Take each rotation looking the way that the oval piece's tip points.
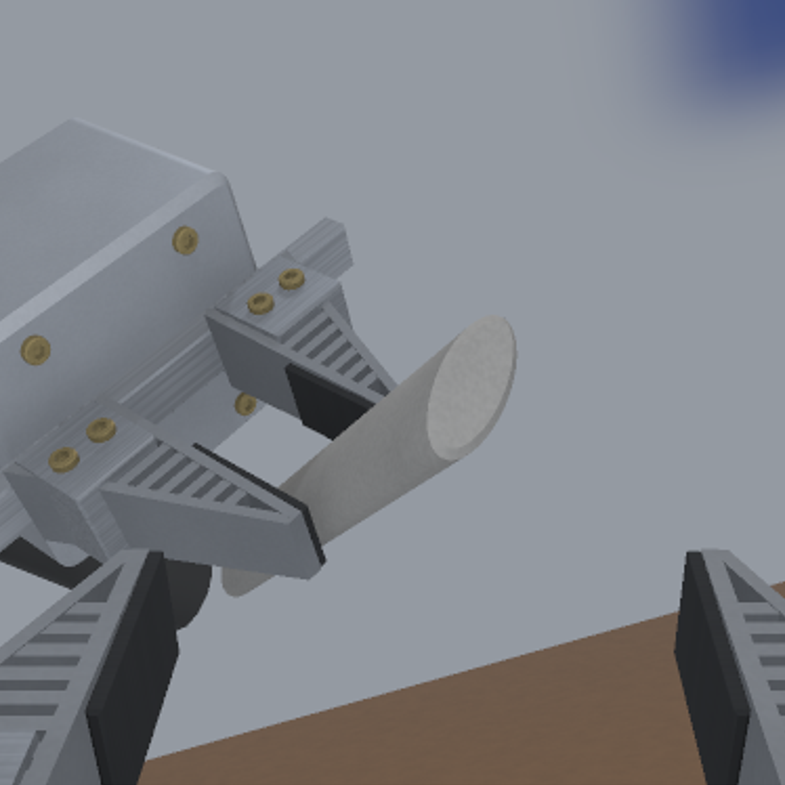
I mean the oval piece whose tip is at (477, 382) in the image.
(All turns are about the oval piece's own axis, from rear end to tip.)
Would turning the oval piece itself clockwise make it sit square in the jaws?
no
